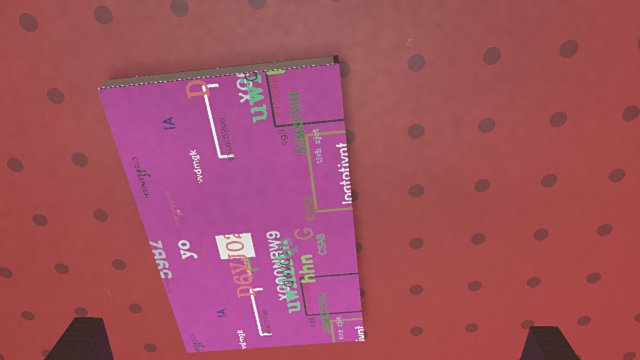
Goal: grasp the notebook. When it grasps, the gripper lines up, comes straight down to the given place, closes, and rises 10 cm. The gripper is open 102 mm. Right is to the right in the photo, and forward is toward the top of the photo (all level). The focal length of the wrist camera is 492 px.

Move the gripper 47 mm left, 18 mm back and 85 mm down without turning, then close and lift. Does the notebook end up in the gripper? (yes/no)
no

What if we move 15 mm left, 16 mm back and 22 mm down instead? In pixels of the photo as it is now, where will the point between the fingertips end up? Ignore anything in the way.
[267, 325]
